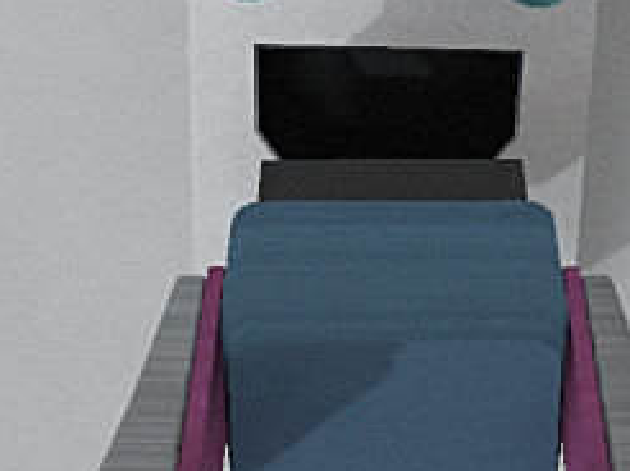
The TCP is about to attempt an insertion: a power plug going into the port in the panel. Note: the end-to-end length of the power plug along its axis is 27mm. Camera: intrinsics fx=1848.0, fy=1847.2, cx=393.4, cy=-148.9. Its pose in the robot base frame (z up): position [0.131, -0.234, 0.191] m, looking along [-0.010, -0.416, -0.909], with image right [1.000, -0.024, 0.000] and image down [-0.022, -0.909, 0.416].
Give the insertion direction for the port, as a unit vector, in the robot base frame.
[0.00, 0.00, -1.00]
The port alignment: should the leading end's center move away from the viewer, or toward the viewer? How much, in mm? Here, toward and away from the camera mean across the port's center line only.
5.5 mm toward
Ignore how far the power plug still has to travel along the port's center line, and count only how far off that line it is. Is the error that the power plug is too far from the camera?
Yes
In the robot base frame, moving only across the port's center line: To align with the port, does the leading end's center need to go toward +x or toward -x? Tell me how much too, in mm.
0.4 mm -x
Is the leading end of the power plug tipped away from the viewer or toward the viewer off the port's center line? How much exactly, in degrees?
1° away
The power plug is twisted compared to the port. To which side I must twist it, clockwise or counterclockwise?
Clockwise
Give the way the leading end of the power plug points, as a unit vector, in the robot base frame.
[-0.01, -0.01, -1.00]
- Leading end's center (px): (392, 222)
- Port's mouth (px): (386, 118)
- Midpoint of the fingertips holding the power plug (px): (393, 332)
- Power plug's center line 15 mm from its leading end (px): (393, 331)
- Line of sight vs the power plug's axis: 35°
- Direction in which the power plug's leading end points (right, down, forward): [-0.01, -0.41, 0.91]
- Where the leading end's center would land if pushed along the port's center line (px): (392, 169)
